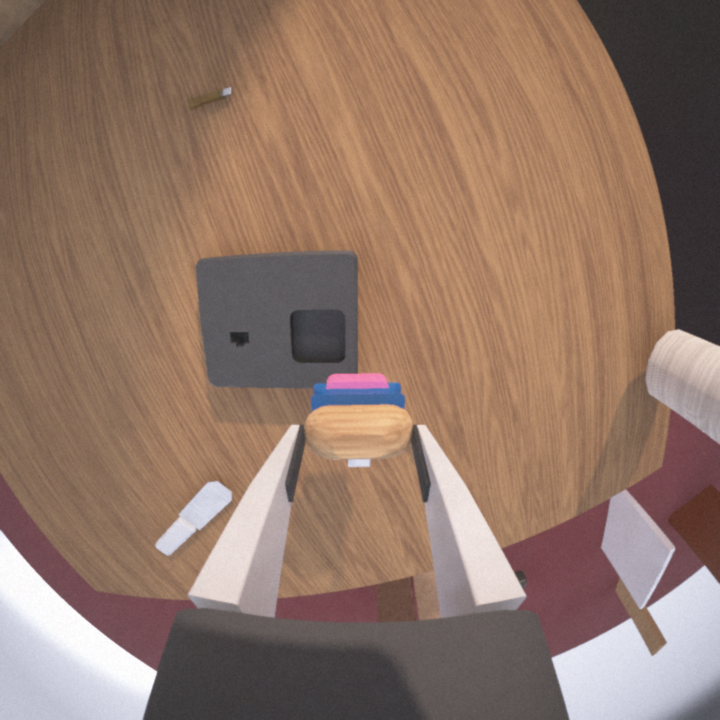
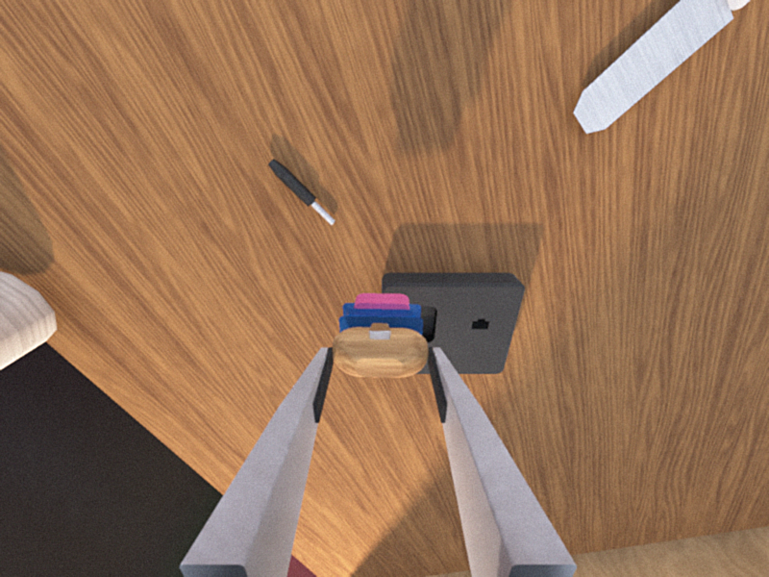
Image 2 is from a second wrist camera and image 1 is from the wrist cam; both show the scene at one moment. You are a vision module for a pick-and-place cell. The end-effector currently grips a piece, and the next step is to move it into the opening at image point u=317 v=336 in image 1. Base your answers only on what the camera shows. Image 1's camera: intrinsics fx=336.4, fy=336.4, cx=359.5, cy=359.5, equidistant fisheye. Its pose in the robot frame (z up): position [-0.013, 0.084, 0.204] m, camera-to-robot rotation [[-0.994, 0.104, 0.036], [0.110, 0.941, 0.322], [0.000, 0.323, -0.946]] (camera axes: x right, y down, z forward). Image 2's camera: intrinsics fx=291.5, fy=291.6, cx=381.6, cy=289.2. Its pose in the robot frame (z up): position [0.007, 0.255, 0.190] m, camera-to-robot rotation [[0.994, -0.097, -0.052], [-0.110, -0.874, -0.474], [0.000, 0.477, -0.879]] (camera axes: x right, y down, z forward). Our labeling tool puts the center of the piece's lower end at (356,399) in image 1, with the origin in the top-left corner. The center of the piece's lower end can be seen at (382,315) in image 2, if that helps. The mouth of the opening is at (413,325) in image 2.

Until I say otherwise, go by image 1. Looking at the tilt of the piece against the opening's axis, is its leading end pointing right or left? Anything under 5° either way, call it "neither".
neither

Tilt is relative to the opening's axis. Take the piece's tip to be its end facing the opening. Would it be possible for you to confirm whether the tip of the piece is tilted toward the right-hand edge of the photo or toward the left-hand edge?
It is tilted toward the left-hand edge.

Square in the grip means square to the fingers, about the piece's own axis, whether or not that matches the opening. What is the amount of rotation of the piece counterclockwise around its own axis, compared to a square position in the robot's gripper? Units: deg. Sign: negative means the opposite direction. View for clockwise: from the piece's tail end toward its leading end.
0

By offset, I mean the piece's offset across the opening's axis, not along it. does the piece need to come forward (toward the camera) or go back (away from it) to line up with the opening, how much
forward, 22 mm

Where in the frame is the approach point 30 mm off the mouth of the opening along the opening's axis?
(310,352)

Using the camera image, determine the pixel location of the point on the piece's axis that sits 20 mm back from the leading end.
(358,418)

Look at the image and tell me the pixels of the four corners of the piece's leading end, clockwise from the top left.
(328,374), (385,373), (383,423), (330,424)

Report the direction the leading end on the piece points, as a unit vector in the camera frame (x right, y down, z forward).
[-0.04, -0.32, 0.95]

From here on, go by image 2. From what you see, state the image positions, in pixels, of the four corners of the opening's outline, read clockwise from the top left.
(392,306), (438,306), (434,342), (391,342)

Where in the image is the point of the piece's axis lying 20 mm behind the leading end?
(381,335)

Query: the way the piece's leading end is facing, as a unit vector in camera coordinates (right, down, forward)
[0.04, -0.48, 0.88]

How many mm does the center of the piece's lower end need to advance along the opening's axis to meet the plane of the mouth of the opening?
27 mm

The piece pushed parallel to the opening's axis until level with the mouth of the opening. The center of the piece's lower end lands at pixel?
(382,292)

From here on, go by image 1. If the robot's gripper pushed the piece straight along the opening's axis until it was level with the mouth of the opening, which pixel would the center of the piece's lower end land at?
(357,380)

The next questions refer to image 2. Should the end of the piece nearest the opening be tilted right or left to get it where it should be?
left

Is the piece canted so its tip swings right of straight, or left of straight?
Right

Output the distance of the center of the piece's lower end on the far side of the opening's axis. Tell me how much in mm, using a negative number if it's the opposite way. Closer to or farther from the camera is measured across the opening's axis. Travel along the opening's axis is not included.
-29
